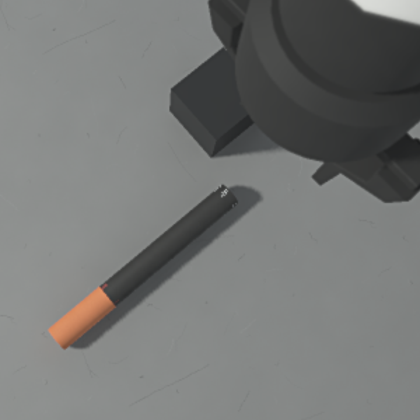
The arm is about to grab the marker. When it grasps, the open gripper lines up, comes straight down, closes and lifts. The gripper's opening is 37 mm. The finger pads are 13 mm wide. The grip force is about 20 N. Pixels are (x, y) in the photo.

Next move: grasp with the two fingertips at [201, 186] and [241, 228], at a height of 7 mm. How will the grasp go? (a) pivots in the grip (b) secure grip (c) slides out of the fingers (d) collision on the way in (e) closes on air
b
